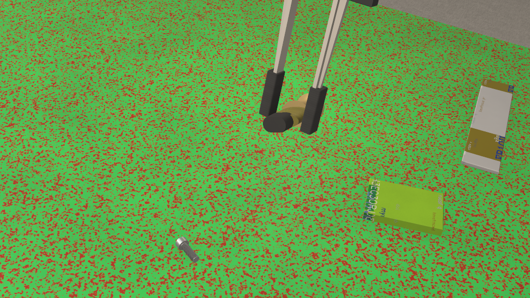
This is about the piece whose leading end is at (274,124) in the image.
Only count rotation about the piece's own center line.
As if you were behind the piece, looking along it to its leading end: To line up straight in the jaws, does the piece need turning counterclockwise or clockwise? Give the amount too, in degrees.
counterclockwise, 22°
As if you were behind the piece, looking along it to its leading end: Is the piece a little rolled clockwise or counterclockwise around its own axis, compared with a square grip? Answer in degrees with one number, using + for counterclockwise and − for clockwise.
-22
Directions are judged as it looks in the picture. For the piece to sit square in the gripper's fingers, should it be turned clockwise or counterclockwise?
clockwise
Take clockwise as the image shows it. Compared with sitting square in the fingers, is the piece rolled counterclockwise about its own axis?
yes
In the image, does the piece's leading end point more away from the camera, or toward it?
toward
